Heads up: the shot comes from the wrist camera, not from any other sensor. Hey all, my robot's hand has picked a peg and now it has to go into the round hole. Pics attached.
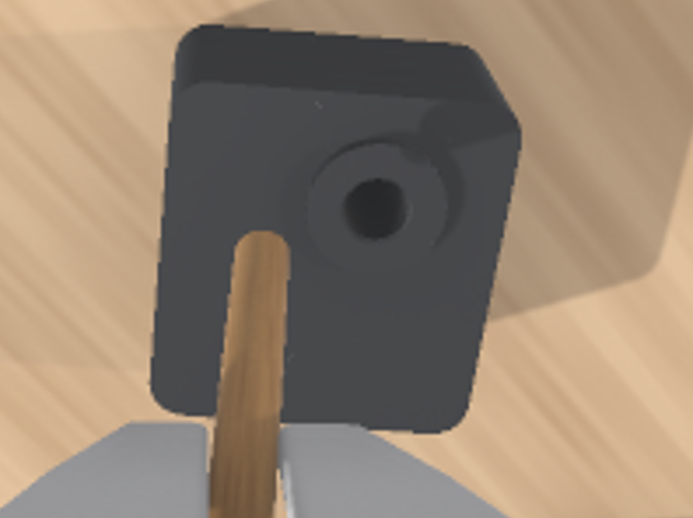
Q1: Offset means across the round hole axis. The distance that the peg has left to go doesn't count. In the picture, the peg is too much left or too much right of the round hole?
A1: Too much left
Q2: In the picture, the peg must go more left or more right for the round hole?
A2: More right
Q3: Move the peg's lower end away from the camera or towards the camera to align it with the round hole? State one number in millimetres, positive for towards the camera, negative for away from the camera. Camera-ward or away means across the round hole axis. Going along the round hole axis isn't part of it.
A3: -4.5
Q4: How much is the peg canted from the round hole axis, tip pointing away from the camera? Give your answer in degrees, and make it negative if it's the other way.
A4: -5
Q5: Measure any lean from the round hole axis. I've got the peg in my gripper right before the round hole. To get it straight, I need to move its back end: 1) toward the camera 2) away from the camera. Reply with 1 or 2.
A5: 1
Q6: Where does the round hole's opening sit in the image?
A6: (376, 210)
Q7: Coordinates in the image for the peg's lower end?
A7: (262, 254)
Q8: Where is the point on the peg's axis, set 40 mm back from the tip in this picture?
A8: (242, 484)
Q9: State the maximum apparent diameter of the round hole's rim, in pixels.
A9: 65 px
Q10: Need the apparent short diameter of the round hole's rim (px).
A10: 59 px
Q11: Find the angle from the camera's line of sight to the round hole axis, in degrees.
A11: 23°
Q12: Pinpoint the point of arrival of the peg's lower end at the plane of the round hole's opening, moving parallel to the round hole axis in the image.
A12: (258, 197)
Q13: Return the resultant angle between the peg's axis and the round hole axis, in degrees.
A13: 8°
